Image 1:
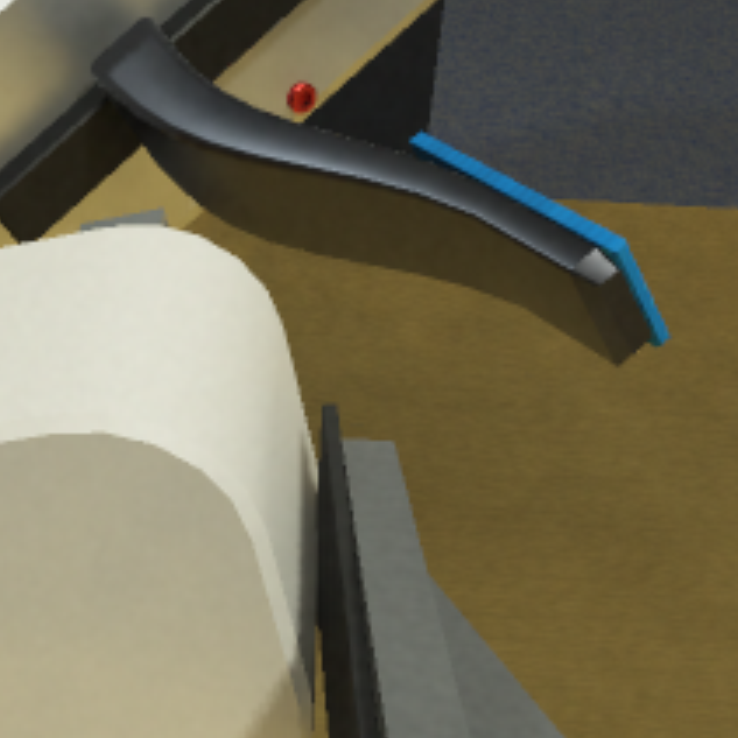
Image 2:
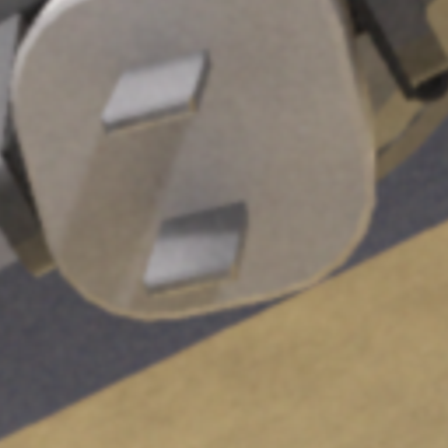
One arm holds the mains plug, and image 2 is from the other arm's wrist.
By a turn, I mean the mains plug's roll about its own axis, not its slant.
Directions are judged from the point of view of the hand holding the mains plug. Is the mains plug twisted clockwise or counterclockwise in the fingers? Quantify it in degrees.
Counterclockwise, 14.0°

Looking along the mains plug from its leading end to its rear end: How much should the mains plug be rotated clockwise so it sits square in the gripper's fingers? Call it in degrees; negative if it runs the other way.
-14.0

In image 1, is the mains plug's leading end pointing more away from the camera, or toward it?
Away

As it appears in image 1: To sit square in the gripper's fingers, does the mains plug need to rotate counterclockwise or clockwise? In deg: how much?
Clockwise, 14.0°
